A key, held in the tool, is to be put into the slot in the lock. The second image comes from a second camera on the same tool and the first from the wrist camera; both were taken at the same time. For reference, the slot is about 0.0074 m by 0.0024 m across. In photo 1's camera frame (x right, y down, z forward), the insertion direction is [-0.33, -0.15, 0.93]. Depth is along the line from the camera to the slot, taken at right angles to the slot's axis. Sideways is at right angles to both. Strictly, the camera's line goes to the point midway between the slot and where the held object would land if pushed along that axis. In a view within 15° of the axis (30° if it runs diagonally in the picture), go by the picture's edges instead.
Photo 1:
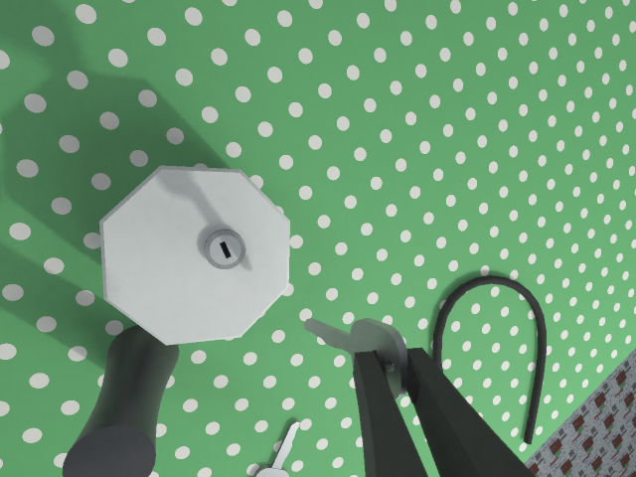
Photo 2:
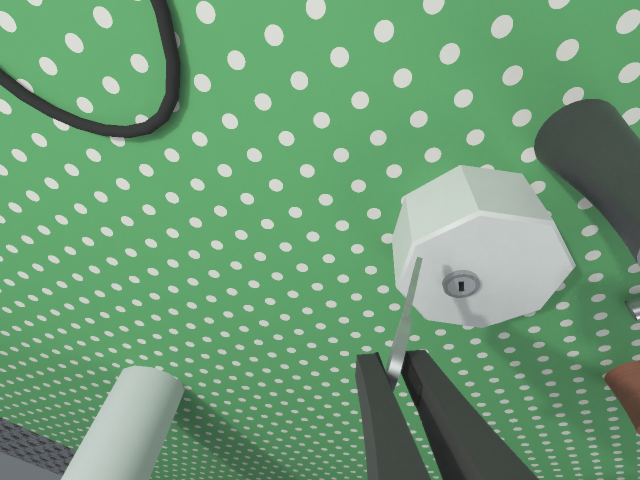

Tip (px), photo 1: [306, 325]
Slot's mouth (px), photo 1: [225, 250]
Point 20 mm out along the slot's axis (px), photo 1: [229, 259]
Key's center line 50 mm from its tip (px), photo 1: [391, 363]
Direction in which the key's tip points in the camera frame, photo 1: [-0.55, -0.03, 0.83]
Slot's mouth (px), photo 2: [461, 286]
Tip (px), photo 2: [419, 259]
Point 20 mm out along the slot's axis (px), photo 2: [470, 319]
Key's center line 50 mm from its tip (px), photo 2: [391, 374]
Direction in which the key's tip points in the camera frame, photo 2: [0.35, -0.67, 0.65]
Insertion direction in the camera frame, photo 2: [0.10, -0.64, 0.76]
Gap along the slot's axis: 0.018 m
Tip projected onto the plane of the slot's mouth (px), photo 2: [414, 230]
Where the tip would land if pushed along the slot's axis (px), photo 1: [294, 310]
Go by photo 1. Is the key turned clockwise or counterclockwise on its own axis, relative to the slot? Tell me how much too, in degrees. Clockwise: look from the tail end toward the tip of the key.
Clockwise, 19°
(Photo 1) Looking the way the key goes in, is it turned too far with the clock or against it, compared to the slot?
With it
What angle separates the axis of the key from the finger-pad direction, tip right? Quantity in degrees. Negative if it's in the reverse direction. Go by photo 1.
-27
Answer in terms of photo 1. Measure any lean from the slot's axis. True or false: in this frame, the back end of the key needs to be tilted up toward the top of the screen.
False
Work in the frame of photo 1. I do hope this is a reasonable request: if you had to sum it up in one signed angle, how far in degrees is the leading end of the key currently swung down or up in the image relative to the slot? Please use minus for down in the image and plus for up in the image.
-6°
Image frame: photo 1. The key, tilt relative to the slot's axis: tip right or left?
Left
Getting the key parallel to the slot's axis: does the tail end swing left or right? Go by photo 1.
Left
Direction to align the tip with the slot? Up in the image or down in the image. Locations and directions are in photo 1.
Up
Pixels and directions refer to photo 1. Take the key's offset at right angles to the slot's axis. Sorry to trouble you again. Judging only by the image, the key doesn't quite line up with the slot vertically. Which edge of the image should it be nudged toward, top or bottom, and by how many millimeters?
Top, 31 mm
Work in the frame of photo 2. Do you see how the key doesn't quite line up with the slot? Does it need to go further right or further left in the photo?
It needs to go further right.
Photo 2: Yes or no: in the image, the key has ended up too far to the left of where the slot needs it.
Yes
